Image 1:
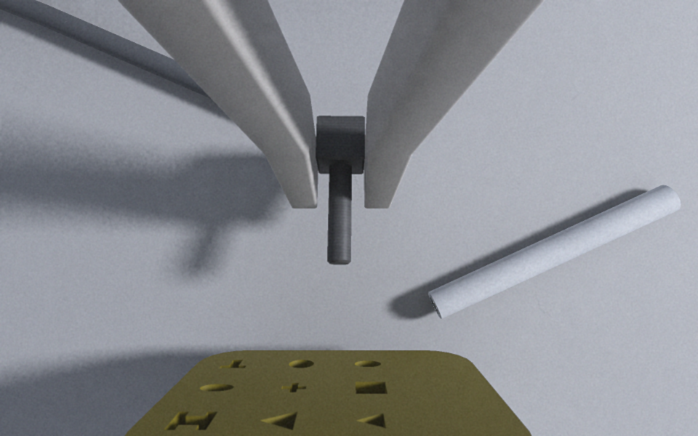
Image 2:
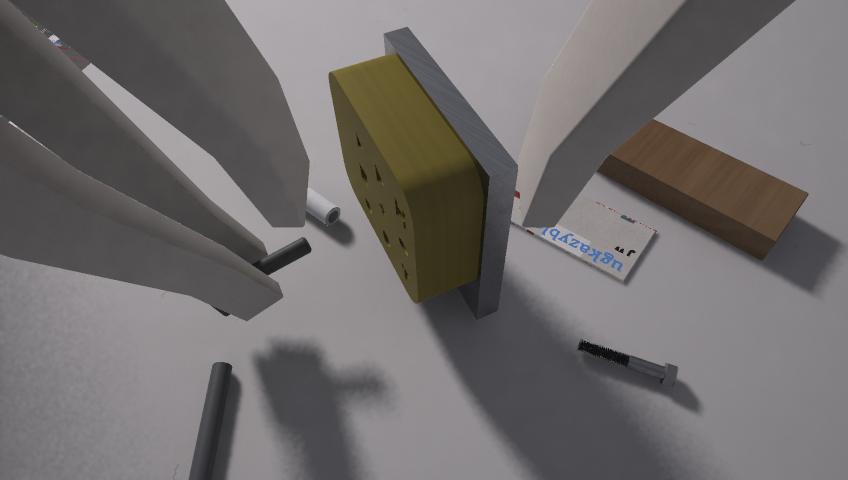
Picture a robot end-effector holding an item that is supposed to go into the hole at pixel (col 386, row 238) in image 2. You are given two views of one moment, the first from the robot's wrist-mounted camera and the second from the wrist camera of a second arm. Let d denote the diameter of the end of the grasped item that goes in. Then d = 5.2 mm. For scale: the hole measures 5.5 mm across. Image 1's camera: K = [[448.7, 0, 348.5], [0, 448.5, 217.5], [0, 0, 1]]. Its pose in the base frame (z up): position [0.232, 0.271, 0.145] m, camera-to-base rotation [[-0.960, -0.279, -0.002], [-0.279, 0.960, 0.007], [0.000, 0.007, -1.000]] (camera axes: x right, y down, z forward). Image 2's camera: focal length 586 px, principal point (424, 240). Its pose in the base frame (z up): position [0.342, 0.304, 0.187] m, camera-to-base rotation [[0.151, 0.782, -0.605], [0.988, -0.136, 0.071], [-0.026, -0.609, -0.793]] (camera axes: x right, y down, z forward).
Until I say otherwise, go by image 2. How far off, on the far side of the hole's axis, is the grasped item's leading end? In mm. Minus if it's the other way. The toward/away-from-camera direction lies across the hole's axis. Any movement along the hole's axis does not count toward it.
4.7
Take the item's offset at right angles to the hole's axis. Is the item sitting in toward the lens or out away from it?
out
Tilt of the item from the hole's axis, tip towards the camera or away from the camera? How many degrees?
11 deg towards
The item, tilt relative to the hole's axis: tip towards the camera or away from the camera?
Towards
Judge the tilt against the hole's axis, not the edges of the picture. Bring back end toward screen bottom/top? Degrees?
Toward screen top, 8°
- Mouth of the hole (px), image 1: (301, 363)
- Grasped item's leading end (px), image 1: (339, 263)
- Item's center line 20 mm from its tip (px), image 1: (340, 176)
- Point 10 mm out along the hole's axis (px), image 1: (301, 318)
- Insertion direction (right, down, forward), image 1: [0.00, 1.00, 0.01]
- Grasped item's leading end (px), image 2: (308, 243)
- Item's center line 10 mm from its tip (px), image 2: (278, 259)
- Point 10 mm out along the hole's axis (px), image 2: (355, 250)
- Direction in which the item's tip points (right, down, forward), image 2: [0.88, -0.48, 0.03]
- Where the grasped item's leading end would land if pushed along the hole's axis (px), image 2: (376, 218)
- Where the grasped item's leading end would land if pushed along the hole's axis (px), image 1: (339, 364)
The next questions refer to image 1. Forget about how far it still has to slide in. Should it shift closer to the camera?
No
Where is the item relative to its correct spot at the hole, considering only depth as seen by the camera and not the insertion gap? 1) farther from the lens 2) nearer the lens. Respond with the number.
2
